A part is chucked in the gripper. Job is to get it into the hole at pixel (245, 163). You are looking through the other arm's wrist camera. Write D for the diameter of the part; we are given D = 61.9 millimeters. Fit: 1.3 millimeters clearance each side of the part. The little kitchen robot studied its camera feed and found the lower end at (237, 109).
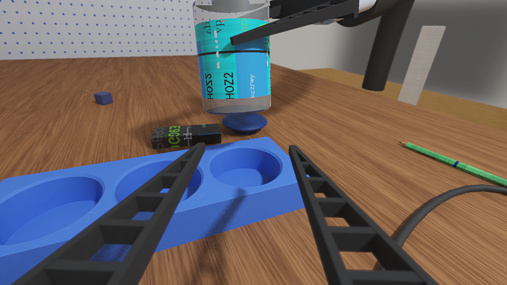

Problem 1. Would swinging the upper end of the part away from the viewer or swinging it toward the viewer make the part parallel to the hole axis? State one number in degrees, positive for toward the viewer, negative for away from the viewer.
+10.6

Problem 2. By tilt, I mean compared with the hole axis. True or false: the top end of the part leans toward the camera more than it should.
False

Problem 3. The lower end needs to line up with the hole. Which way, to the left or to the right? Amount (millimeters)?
7.4 mm right

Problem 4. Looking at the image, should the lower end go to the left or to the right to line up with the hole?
right

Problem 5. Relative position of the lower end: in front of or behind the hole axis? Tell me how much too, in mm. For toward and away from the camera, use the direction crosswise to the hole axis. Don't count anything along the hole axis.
26.3 mm behind

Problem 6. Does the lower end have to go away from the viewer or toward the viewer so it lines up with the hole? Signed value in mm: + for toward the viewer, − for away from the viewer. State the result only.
+26.3

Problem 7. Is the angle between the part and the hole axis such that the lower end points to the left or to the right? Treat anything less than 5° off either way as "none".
none

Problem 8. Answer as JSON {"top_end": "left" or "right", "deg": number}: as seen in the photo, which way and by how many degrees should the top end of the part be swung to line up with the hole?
{"top_end": "right", "deg": 3.7}

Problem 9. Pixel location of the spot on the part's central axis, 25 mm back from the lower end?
(235, 81)

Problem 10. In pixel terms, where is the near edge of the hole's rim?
(245, 185)

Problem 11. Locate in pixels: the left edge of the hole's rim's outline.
(209, 163)

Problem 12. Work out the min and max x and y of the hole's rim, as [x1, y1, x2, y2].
[209, 146, 280, 185]

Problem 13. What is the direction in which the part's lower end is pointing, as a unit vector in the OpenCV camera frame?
[0.04, 0.96, 0.29]

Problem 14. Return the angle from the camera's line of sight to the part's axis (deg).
81.4

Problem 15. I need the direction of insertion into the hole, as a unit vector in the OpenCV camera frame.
[-0.03, 0.89, 0.46]

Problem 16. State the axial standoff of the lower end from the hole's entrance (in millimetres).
42.4

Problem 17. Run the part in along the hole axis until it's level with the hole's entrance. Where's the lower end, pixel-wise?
(237, 149)

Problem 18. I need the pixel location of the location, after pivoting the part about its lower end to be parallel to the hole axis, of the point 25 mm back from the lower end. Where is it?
(237, 81)

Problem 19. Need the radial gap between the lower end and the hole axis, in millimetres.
27.4
